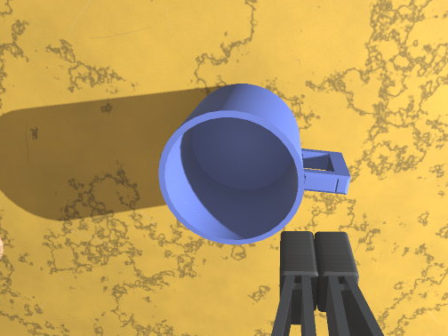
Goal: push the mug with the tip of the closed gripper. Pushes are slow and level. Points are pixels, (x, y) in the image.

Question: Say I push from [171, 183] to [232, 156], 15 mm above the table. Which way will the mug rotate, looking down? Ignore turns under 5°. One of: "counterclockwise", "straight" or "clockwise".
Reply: straight
